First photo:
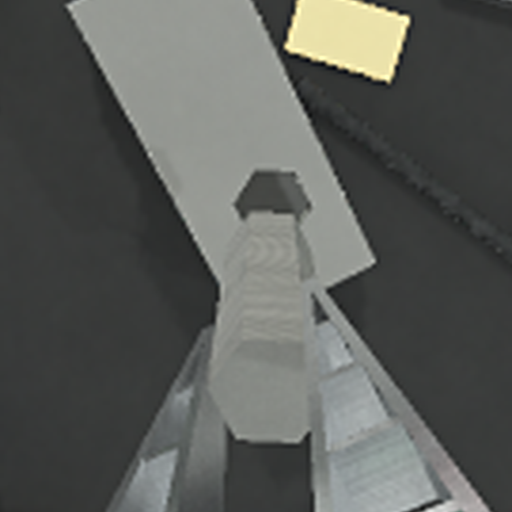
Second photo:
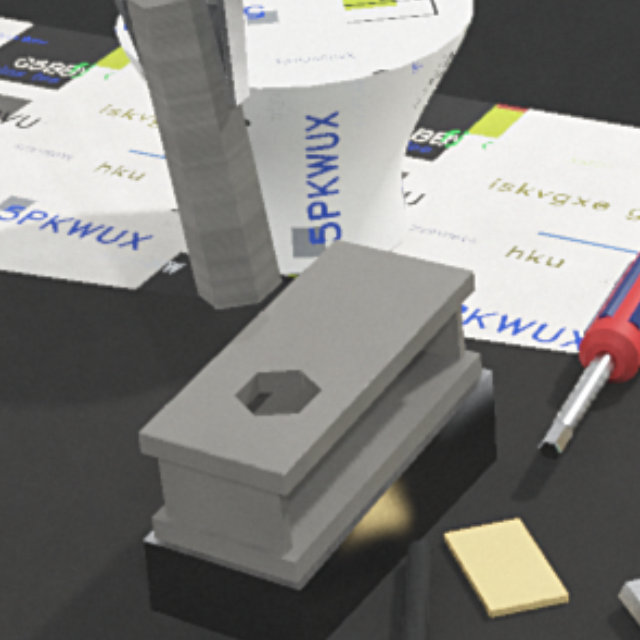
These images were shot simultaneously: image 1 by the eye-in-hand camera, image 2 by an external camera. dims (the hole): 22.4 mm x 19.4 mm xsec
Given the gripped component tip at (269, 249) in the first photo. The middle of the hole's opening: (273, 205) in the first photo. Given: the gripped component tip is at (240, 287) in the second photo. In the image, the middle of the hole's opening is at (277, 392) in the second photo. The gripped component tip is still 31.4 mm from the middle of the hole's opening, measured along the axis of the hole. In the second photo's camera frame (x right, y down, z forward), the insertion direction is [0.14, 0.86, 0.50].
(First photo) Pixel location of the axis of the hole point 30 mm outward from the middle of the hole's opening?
(286, 229)

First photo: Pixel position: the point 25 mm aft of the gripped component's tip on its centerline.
(269, 281)

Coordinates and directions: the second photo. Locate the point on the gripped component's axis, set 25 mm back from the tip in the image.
(219, 199)

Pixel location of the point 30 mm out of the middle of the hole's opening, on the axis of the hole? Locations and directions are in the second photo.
(265, 293)

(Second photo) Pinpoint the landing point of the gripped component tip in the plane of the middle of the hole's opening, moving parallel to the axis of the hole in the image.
(253, 391)

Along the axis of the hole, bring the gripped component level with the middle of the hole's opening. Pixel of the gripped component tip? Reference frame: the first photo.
(256, 222)

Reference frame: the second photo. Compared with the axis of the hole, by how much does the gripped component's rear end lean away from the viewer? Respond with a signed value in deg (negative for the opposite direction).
+3.9

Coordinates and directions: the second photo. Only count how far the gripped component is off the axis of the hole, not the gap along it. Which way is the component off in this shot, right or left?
It's off to the left.

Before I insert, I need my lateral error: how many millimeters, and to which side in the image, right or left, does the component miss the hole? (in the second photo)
6.1 mm, left

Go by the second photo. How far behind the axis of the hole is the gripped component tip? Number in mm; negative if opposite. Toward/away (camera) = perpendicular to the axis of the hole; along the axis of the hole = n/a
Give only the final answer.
+1.9

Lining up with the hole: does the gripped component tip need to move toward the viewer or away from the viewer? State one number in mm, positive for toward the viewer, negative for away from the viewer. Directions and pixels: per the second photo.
+1.9

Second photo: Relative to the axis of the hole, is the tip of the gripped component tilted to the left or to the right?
Right
